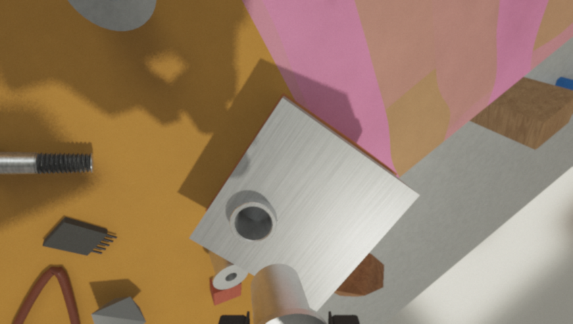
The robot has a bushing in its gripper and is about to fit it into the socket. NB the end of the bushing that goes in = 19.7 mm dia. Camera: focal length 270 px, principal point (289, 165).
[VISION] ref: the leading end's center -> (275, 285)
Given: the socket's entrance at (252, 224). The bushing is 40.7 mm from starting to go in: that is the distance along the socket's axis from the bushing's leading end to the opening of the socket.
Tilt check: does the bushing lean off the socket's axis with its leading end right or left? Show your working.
Leading end at (275, 285)
10 mm back along its center line: (279, 304)
If it were straight, that would be at (274, 304)
The difference has a component of 5.3 px right
At about 2.75 px/mm, that's 5.3 / 2.75 = 1.9 mm
Its back end leans asin(1.9 / 10) = 11° that way, so its leading end points left
Final answer: Left

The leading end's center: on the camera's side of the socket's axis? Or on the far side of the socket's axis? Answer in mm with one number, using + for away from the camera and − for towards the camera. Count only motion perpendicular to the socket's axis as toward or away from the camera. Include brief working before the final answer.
Leading end at (275, 285), socket at (252, 224)
Gap along the axis ≈ 40.7 mm
Pushed straight in, it lands at (279, 232)
Its miss has a component of 4.4 px away from the camera
Scale that way ≈ 1.66 px/mm
Offset = 4.4 / 1.66 = 2.7 mm
Final answer: 2.7

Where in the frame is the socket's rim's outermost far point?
(250, 240)

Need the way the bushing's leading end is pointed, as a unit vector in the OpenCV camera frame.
[-0.20, -0.27, 0.94]

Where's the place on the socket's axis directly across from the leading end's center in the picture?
(239, 274)

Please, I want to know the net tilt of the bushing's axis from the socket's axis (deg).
11
